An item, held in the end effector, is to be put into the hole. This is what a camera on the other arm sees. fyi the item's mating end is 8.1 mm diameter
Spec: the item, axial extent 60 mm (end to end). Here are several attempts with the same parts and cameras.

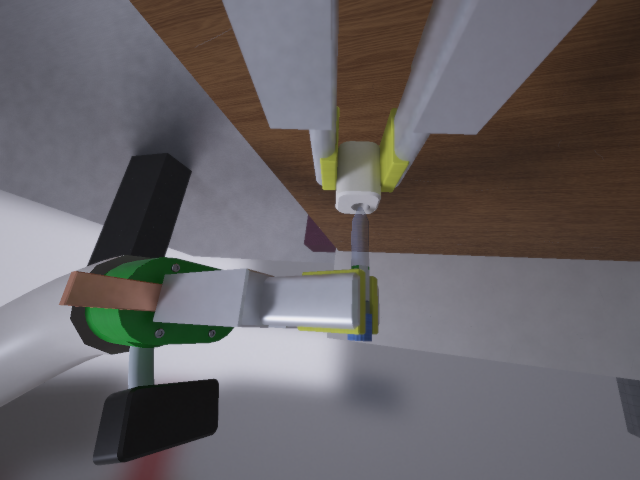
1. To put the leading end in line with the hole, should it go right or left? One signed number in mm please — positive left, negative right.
0
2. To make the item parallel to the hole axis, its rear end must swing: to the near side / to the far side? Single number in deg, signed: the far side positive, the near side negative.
0.0
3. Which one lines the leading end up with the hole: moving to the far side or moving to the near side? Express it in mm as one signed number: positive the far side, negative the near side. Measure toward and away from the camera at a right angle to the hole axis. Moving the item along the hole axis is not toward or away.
0
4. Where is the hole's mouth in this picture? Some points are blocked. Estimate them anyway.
(360, 207)

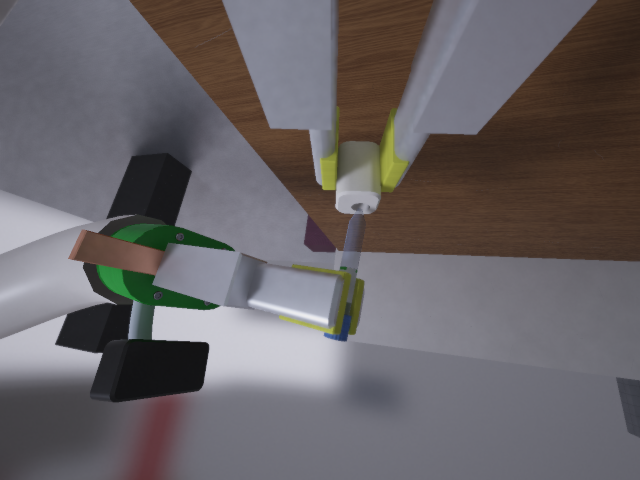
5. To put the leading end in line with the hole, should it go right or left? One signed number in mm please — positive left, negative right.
0
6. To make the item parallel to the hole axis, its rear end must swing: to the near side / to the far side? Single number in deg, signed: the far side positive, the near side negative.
-3.6
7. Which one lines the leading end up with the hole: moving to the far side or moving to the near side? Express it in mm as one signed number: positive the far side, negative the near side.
0
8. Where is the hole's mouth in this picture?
(360, 207)

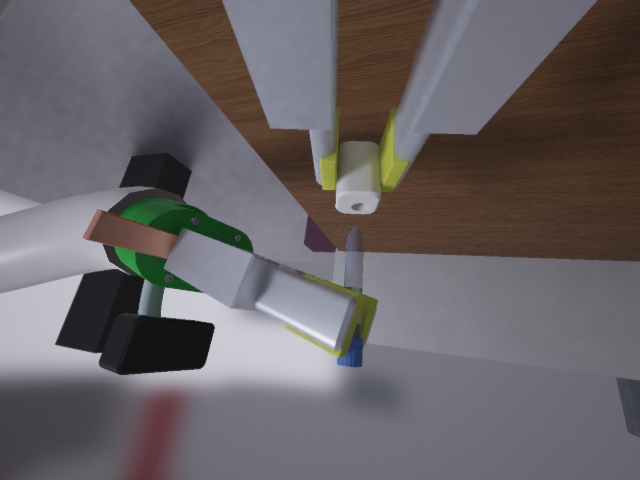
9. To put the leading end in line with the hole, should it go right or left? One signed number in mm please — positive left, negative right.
-2
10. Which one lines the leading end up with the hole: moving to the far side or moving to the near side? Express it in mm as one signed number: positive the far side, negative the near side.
-1
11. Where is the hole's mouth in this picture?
(360, 207)

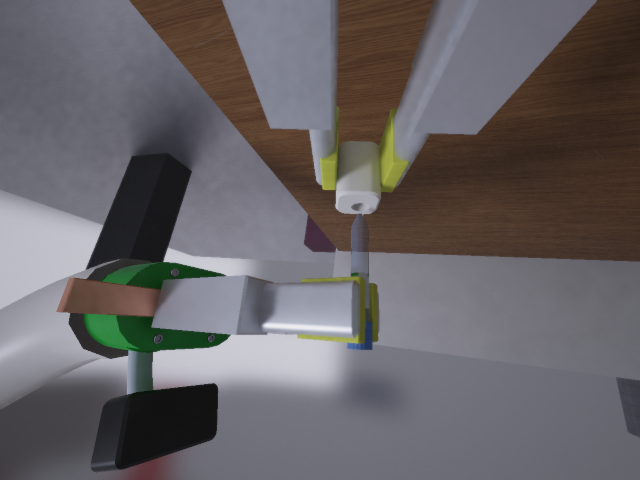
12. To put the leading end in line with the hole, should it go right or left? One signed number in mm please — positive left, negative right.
0
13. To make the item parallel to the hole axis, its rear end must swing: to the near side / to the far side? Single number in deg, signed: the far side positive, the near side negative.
0.1
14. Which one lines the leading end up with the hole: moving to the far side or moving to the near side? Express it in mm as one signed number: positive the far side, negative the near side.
0
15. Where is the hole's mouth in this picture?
(360, 207)

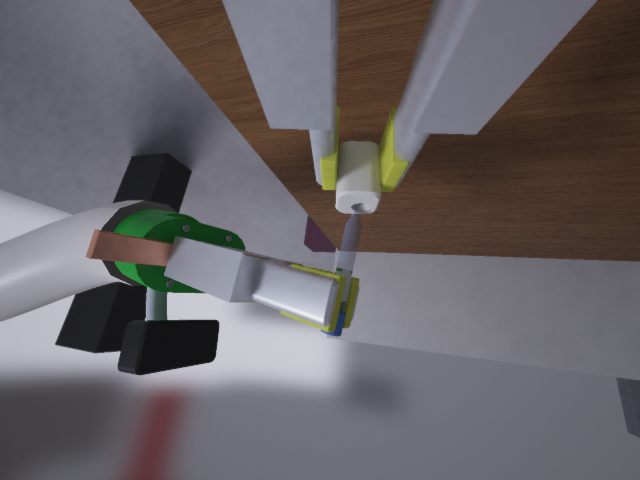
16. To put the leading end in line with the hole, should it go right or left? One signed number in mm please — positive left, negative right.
-2
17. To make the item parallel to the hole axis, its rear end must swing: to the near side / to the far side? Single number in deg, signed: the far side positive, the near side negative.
-11.4
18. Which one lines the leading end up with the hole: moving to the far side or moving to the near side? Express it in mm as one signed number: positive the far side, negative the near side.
-4
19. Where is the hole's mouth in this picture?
(360, 207)

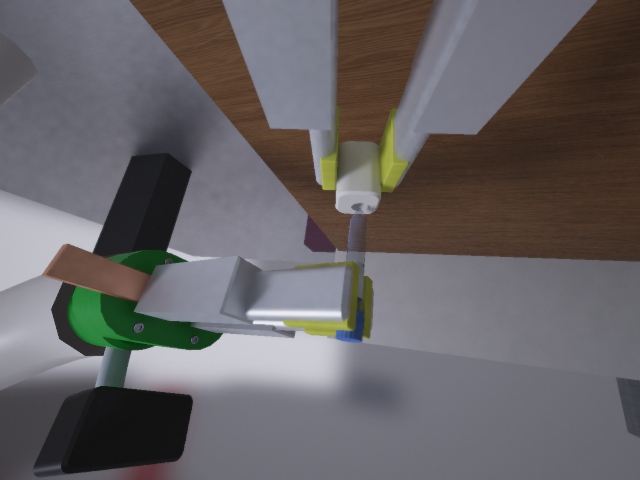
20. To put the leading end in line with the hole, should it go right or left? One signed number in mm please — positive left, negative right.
0
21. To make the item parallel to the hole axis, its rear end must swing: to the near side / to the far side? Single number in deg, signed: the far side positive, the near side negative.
10.1
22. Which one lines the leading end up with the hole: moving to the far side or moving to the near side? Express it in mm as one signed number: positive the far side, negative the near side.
0
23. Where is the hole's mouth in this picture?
(360, 207)

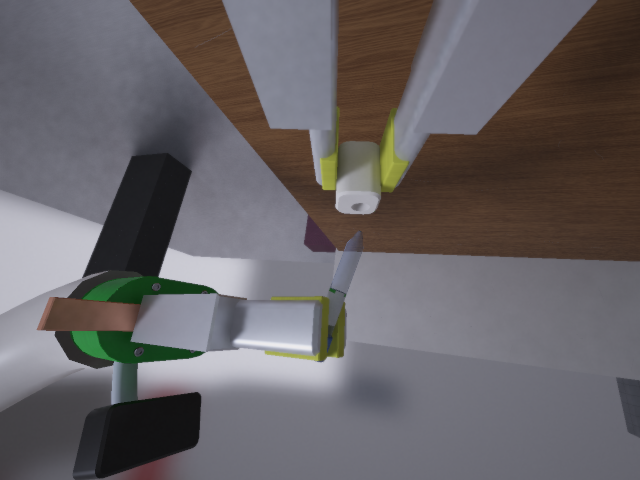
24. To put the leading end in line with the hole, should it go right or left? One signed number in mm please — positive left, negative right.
0
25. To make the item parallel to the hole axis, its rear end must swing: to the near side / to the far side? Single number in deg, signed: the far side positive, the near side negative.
-9.0
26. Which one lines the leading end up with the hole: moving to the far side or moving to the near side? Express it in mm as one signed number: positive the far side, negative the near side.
0
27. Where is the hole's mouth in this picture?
(360, 207)

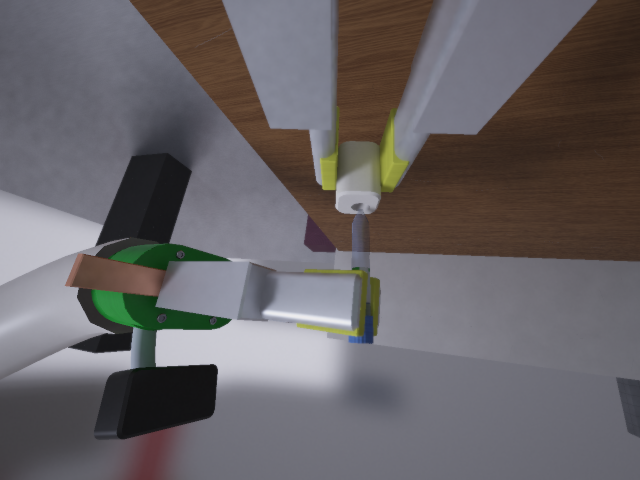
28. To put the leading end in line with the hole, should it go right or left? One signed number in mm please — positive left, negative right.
0
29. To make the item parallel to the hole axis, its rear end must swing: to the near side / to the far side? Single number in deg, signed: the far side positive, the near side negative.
1.2
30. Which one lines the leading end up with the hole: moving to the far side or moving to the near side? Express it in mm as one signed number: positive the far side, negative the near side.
0
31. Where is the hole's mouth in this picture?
(360, 207)
